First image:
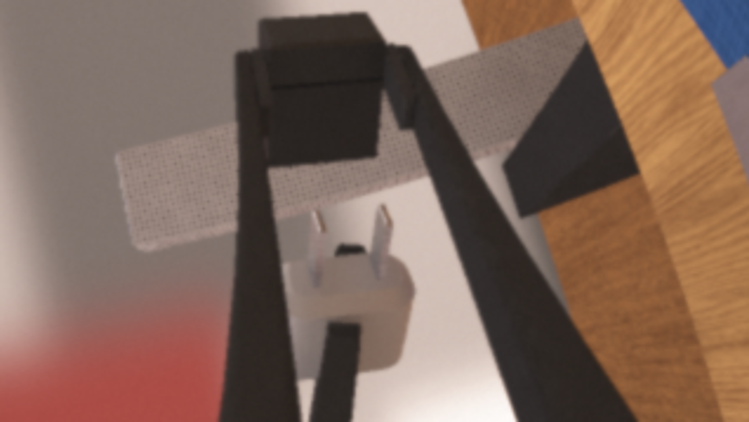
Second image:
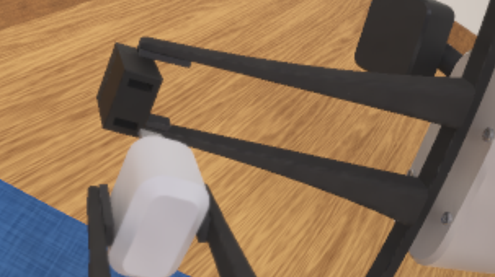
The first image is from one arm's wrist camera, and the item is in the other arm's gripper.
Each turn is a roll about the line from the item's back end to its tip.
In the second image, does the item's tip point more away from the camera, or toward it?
away
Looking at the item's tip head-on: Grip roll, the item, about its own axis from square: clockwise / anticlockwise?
anticlockwise
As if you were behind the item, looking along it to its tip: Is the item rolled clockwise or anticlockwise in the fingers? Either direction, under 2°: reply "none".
clockwise
